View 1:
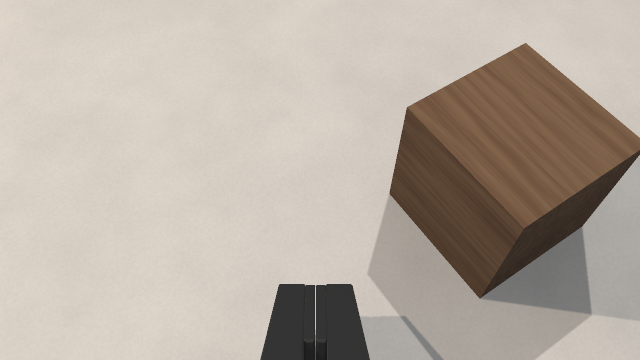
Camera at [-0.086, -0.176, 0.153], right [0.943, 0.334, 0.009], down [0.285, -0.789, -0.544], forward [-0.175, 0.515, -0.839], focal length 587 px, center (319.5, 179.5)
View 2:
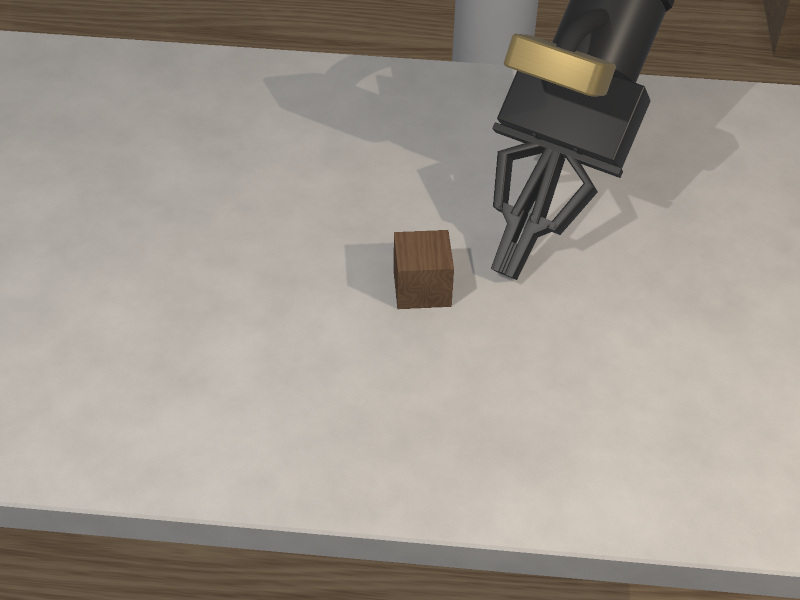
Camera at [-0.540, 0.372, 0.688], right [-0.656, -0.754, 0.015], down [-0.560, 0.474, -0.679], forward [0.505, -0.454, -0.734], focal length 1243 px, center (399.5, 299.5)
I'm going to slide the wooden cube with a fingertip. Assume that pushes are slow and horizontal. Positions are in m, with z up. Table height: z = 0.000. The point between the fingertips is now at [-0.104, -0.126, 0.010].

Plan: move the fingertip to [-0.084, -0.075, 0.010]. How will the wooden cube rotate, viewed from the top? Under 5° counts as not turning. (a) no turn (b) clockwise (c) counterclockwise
b

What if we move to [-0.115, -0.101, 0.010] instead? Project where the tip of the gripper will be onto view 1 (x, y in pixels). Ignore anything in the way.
[307, 217]
